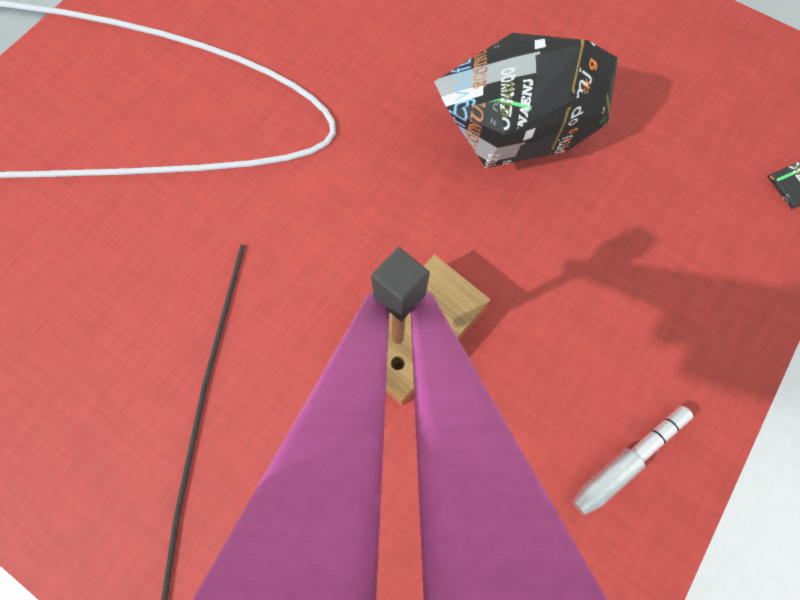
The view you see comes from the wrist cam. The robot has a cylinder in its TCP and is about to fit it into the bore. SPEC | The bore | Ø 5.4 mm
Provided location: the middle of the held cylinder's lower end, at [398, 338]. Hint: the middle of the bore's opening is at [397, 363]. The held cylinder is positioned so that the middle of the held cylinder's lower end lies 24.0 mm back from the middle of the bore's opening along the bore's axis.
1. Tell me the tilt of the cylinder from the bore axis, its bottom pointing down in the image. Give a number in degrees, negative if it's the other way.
0
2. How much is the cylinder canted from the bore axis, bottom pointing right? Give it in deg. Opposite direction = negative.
0
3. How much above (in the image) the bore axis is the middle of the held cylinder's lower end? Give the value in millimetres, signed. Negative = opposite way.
4
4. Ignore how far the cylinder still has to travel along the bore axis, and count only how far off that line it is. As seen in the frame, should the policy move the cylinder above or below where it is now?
Below
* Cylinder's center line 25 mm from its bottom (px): [398, 318]
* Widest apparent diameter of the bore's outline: 14 px
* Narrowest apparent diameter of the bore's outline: 14 px
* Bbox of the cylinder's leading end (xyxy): [392, 332, 403, 343]
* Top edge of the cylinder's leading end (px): [398, 332]
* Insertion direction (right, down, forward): [0.00, 0.30, 0.95]
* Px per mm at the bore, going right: 2.6
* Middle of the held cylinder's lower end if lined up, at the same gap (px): [397, 350]
